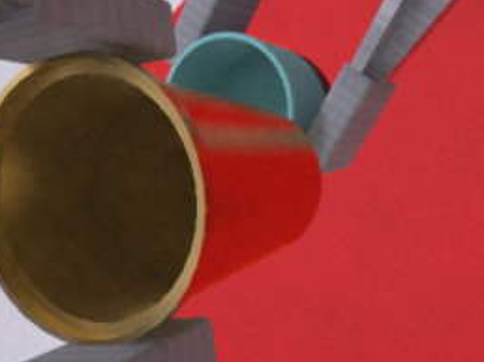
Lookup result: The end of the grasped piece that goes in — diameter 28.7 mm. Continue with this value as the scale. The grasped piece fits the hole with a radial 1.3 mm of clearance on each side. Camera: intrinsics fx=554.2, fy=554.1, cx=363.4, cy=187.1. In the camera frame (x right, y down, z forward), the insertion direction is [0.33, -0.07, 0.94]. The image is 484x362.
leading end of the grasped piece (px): (254, 181)
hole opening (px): (223, 110)
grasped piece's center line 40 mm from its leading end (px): (92, 199)
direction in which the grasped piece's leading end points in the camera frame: [0.33, -0.07, 0.94]
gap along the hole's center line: 0.010 m
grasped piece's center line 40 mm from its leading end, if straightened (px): (92, 199)
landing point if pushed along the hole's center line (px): (278, 178)
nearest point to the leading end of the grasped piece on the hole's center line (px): (195, 107)
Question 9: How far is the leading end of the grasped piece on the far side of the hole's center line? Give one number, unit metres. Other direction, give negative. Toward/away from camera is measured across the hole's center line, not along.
-0.013
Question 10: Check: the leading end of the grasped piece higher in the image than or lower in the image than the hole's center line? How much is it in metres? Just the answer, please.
lower, 0.015 m
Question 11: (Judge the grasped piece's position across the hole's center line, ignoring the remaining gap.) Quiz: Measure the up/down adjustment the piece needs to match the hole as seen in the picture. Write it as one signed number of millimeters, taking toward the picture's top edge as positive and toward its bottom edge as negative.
+15 mm
